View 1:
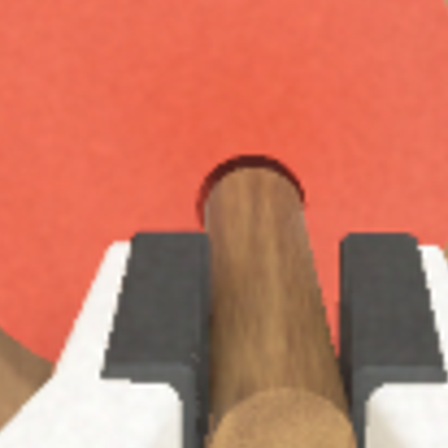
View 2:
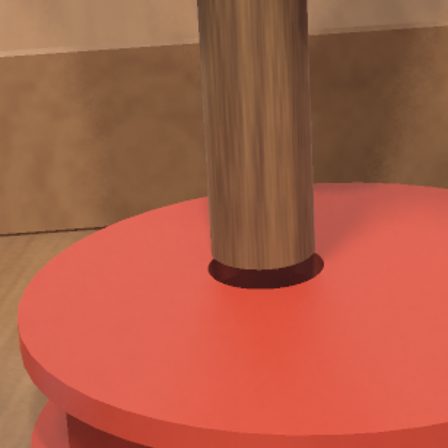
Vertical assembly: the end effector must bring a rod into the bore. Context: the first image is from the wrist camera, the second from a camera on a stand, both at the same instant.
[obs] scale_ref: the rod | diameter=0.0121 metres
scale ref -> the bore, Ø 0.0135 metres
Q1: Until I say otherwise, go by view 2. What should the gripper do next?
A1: It's lined up and straight, so guide it straight in.
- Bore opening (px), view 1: (251, 206)
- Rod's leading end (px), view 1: (253, 214)
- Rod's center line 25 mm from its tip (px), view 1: (263, 290)
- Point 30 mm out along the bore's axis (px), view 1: (262, 296)
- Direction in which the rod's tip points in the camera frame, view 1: [-0.06, -0.33, 0.94]
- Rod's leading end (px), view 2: (263, 249)
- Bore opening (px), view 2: (265, 266)
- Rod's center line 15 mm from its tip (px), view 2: (257, 124)
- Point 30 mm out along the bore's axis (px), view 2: (254, 11)
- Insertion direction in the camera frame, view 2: [0.04, 0.87, 0.50]
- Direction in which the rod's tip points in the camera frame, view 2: [0.03, 0.87, 0.50]
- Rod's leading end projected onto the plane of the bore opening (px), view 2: (263, 264)
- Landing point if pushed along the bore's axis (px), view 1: (253, 209)
